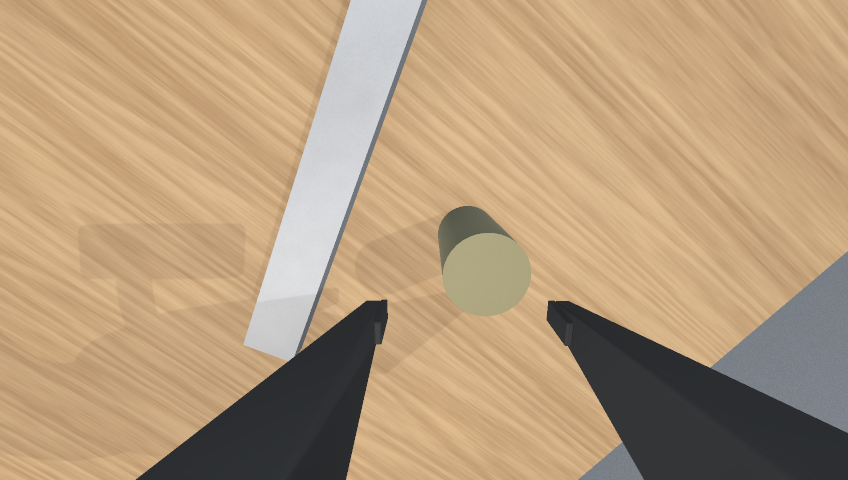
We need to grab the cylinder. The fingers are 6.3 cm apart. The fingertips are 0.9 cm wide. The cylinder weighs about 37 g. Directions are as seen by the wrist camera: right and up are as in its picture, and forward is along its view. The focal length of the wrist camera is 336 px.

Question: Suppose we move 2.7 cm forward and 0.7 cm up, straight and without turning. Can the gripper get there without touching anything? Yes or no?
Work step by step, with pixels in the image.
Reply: Path of the gripper's tip: [467, 309] to [460, 283]
Height above the table: 4.4 cm to 1.6 cm
Nothing is in the way.
Answer: Yes
